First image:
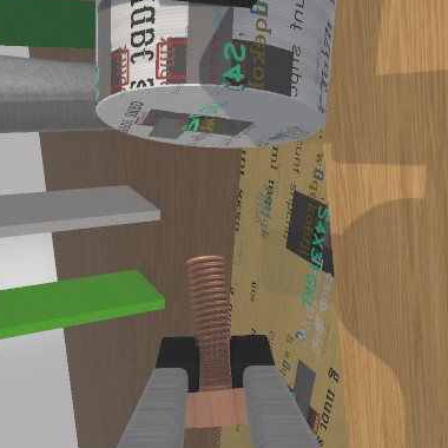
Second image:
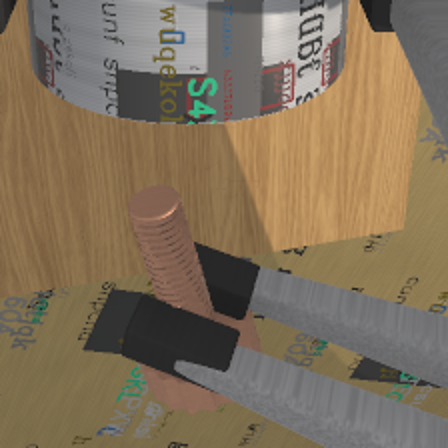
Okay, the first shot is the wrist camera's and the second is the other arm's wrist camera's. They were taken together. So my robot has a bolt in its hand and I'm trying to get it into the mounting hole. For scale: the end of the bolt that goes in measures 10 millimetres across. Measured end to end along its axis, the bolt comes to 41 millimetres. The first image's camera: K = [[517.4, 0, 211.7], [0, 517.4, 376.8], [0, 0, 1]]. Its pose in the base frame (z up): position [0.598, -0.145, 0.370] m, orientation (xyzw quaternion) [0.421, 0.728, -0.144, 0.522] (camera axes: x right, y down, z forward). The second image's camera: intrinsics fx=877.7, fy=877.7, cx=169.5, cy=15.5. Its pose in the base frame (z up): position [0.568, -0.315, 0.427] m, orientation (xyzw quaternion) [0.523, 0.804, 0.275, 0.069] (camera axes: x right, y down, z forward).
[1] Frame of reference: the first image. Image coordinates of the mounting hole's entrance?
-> (210, 124)
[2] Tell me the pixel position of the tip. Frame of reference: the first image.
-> (205, 259)
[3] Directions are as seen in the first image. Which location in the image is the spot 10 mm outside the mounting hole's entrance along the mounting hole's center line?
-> (208, 170)
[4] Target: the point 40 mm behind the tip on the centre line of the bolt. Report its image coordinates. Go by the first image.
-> (220, 416)
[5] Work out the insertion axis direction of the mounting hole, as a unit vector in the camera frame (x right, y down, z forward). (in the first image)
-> [0.04, -0.98, -0.22]
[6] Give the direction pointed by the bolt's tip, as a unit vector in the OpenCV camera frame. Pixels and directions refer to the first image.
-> [-0.10, -0.99, -0.03]
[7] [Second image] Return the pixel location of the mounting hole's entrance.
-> (179, 50)
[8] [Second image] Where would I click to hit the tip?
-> (153, 201)
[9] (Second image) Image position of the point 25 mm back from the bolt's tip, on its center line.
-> (184, 303)
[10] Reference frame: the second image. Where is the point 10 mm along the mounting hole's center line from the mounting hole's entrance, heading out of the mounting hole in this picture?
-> (179, 104)
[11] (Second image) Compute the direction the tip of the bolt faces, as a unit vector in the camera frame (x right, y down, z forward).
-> [-0.24, -0.87, -0.43]
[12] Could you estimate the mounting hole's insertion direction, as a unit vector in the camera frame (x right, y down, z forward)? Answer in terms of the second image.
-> [-0.01, -0.93, -0.37]
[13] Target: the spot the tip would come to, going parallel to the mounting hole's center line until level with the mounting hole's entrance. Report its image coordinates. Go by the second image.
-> (149, 47)
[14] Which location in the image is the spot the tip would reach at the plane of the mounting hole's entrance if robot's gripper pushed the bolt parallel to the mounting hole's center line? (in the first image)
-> (210, 130)
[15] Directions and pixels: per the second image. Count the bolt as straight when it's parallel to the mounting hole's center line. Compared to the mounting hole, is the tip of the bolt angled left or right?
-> Left.
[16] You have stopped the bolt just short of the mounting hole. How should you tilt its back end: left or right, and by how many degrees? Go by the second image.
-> Left, 13°
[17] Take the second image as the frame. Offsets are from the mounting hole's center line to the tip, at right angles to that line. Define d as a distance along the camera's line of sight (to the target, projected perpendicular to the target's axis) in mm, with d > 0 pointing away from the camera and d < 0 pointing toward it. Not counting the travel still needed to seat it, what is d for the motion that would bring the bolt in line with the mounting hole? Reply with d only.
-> -1.6
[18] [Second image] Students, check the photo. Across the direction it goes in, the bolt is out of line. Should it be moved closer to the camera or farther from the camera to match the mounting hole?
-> Closer
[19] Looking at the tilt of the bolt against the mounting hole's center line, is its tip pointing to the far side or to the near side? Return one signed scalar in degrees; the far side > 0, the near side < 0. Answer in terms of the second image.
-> -5
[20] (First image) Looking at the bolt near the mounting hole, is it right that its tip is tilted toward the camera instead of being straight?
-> No
